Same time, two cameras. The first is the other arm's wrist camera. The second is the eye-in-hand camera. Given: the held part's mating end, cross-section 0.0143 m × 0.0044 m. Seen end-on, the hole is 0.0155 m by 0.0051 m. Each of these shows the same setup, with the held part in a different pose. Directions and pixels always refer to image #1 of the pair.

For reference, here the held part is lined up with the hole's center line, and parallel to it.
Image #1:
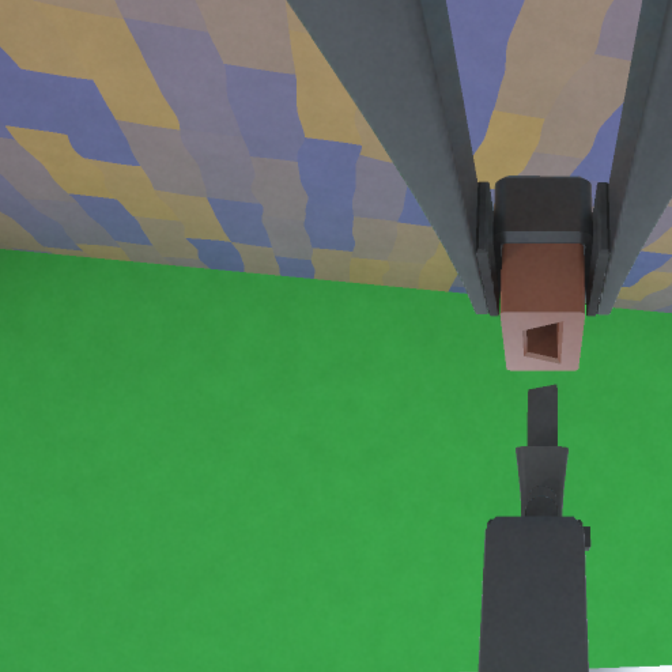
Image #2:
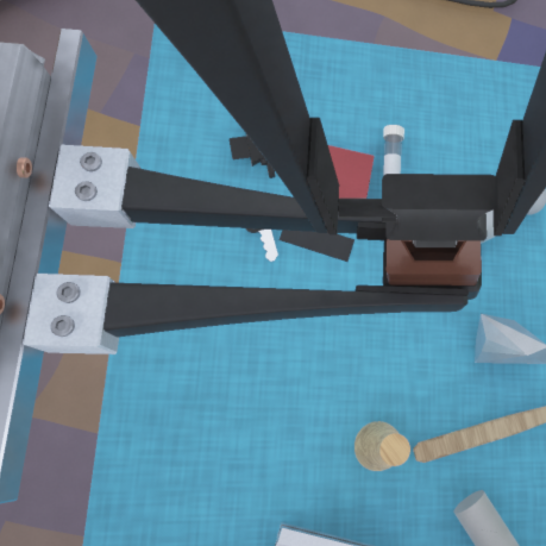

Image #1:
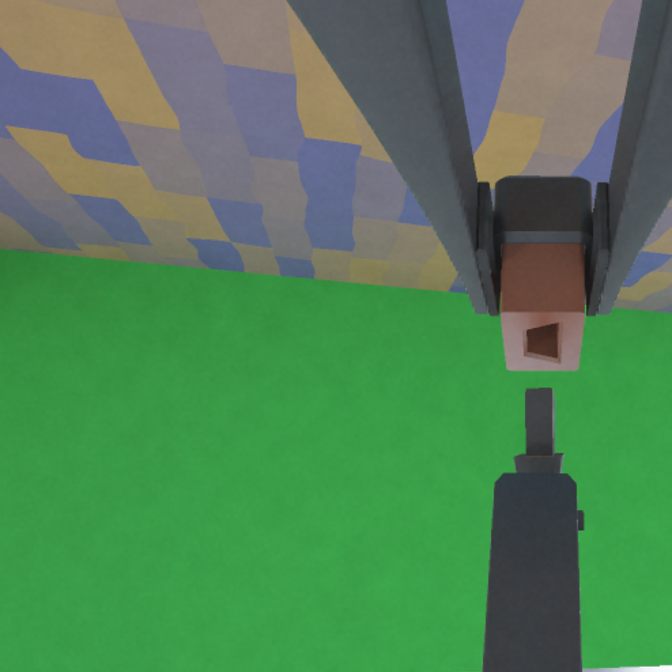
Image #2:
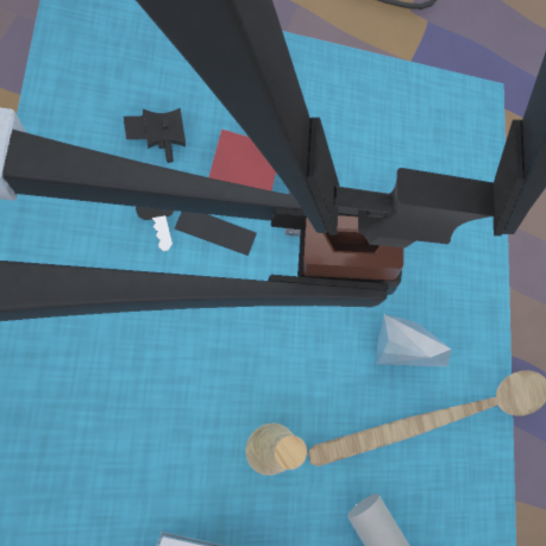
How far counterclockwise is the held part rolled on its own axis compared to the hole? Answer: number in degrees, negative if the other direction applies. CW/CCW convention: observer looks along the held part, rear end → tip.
3
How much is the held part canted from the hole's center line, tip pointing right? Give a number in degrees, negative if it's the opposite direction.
-1
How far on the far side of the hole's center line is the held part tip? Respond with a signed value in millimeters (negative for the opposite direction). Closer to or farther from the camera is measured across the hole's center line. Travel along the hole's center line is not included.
7.0
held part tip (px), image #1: (540, 390)
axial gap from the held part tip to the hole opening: 5.4 mm

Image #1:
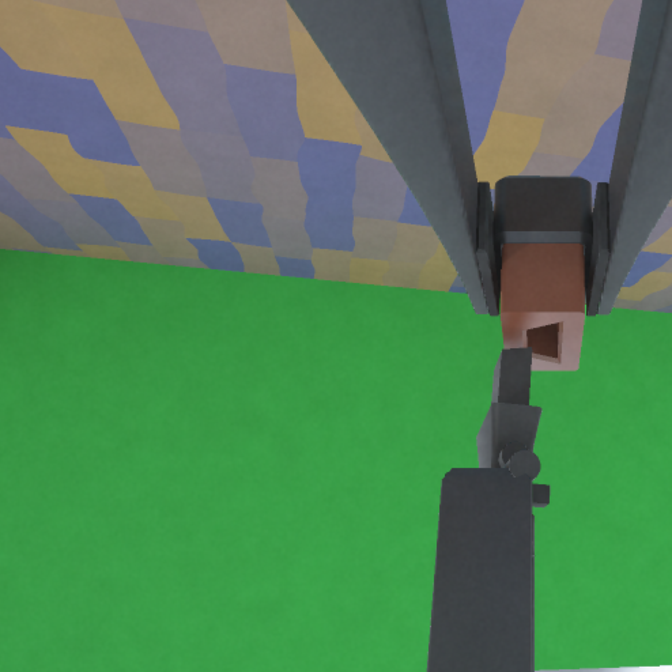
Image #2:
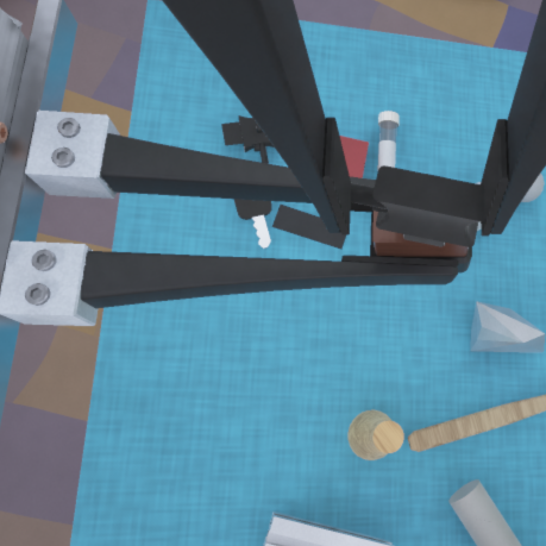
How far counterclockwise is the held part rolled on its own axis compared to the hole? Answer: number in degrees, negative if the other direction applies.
-11
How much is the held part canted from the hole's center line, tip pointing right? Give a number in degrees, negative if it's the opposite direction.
3
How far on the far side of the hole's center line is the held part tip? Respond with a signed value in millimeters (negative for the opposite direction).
0.9
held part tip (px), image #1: (511, 360)
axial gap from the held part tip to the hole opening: 2.5 mm
